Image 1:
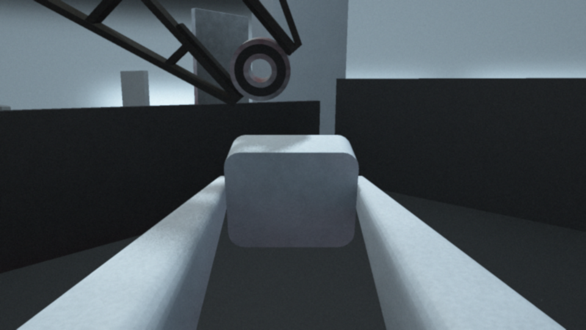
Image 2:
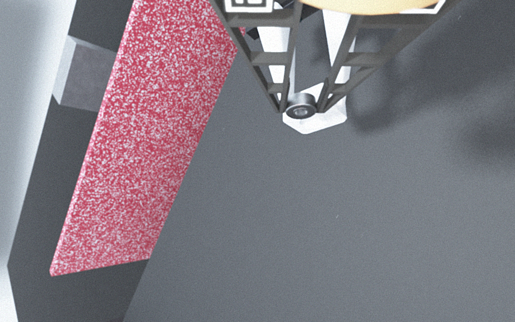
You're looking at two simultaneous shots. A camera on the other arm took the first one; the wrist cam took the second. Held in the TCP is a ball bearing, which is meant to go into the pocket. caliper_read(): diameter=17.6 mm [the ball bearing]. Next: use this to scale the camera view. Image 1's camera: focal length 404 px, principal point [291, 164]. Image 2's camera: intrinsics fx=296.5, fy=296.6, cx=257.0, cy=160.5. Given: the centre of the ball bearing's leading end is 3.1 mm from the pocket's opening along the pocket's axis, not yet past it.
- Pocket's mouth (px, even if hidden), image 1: [296, 179]
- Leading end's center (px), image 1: [260, 70]
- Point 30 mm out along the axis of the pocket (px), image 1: [295, 146]
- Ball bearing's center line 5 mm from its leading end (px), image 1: [261, 68]
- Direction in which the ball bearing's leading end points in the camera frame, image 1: [0.00, 0.37, -0.93]
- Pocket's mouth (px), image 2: [313, 122]
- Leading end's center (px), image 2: [300, 100]
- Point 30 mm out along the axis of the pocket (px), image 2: [316, 163]
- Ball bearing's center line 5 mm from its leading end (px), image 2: [300, 108]
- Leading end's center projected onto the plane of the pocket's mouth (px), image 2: [300, 96]
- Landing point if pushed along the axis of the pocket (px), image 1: [259, 72]
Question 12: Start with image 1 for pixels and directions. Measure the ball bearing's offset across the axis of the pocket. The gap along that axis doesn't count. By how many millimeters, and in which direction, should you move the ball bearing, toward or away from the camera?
31 mm away from the camera
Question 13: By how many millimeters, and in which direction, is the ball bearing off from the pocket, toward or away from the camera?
31 mm toward the camera
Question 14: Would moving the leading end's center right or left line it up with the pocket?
Right
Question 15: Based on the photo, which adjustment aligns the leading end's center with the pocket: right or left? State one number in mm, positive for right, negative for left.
14
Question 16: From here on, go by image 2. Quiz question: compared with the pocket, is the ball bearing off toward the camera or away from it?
Toward it
